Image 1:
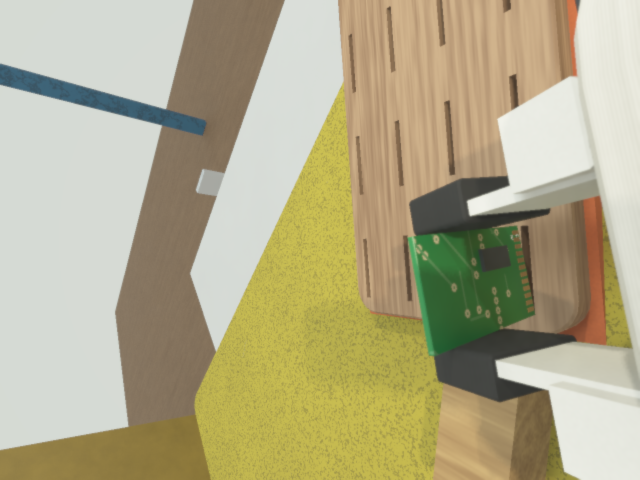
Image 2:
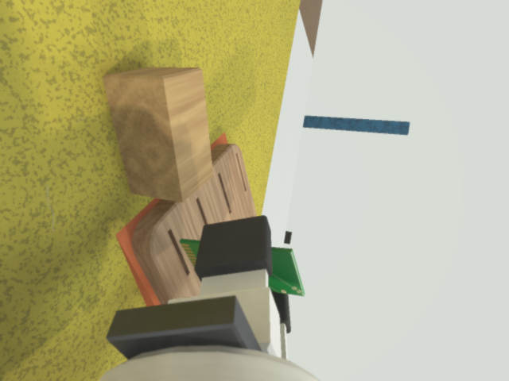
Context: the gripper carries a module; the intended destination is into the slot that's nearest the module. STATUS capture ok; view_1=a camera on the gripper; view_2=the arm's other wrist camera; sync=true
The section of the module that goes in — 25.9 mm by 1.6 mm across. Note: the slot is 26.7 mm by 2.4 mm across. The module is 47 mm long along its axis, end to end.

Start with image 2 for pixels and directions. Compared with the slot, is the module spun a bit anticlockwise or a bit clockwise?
anticlockwise

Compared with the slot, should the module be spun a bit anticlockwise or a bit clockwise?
clockwise

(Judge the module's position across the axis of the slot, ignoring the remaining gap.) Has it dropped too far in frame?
Yes

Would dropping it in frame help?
No

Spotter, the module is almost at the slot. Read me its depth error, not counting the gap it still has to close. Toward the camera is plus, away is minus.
+1 mm

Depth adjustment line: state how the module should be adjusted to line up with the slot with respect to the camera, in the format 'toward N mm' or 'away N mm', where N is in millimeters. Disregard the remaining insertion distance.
away 1 mm
